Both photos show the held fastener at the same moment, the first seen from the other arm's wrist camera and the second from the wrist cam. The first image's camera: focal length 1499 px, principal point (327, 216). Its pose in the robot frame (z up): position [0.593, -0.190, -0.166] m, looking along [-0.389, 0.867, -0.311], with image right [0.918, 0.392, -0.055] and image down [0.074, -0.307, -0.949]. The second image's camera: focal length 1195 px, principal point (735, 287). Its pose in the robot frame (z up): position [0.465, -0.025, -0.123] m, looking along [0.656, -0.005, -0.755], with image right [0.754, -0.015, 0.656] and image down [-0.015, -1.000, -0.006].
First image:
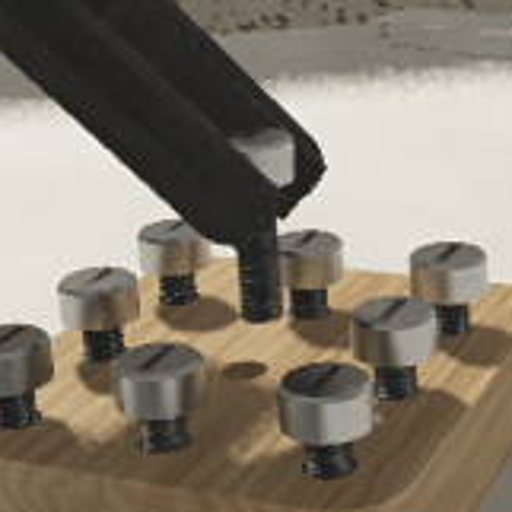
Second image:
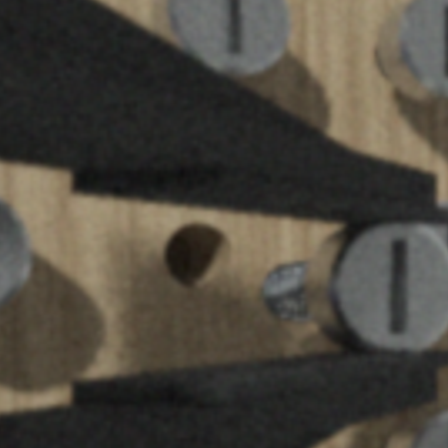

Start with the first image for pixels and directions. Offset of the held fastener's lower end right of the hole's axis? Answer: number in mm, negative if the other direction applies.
3.1
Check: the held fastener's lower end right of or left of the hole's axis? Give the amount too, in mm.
Right, 3.1 mm
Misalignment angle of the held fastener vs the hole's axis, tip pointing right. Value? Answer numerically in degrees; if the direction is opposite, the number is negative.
0
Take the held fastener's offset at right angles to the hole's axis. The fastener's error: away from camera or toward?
Toward the camera.
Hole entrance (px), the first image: (244, 370)
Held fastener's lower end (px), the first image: (262, 316)
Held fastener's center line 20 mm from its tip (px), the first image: (251, 171)
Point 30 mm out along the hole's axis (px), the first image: (227, 162)
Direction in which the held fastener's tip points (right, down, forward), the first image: [0.06, 0.95, 0.29]
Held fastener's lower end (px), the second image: (290, 292)
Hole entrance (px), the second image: (198, 255)
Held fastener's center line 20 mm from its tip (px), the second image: (375, 287)
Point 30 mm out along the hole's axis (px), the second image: (314, 246)
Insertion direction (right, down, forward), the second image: [-0.66, 0.01, 0.75]
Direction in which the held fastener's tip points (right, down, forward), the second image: [-0.64, 0.02, 0.76]
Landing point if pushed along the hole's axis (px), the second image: (254, 292)
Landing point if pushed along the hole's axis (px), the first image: (267, 386)
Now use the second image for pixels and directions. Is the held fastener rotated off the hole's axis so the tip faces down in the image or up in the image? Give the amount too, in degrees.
Down, 1 degree
